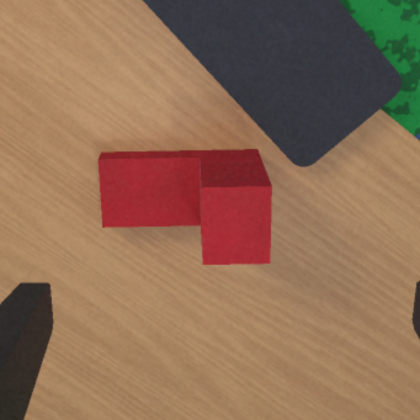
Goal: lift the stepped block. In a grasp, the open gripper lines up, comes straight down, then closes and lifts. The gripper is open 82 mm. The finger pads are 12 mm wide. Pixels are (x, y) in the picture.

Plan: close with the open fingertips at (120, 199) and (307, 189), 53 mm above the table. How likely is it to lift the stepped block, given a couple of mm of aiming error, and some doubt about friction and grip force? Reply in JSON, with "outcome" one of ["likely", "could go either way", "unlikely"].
{"outcome": "could go either way"}
